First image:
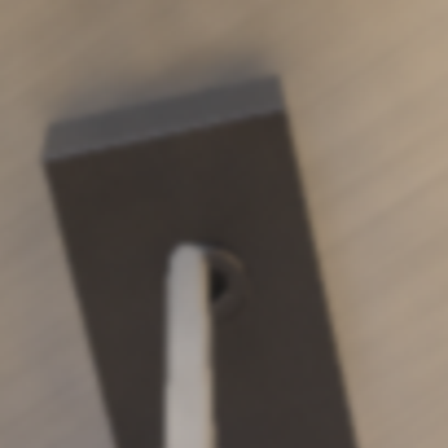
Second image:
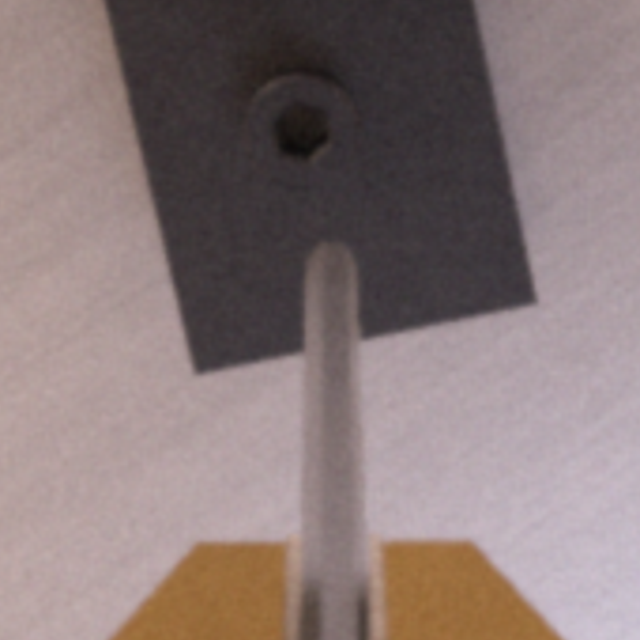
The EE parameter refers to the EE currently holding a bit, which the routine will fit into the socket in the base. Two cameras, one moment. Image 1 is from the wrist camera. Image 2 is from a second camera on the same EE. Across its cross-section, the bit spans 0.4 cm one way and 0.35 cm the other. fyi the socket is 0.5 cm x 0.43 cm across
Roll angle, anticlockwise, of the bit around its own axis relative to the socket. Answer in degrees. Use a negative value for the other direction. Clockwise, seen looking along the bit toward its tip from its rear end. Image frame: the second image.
9
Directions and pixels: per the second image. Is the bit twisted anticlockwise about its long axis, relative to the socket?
yes
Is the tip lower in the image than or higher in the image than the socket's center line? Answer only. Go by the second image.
lower
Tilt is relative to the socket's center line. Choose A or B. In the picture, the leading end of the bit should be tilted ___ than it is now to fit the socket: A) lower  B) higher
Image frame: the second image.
A
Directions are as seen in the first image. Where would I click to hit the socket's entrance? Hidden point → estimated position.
(208, 288)
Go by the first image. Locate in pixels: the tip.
(188, 260)
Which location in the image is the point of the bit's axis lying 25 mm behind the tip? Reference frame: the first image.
(188, 335)
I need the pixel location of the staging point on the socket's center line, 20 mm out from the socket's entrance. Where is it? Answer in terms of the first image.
(211, 351)
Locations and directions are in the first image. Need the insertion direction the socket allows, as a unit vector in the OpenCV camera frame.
[0.01, -0.30, 0.95]
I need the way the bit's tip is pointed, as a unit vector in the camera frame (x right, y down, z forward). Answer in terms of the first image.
[0.02, -0.26, 0.96]
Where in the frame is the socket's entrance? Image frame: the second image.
(301, 133)
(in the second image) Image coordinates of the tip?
(331, 263)
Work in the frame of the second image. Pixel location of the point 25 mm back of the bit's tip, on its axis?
(332, 373)
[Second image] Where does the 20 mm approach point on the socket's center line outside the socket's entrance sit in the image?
(297, 192)
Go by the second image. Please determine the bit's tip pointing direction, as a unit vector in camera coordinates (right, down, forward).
[0.02, -0.26, 0.96]
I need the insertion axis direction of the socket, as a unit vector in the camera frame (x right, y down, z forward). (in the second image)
[0.03, -0.23, 0.97]
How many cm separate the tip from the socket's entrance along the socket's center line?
1.19 cm
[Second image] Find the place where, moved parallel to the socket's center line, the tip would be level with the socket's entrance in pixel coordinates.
(331, 224)
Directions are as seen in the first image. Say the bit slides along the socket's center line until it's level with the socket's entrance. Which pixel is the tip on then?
(187, 226)
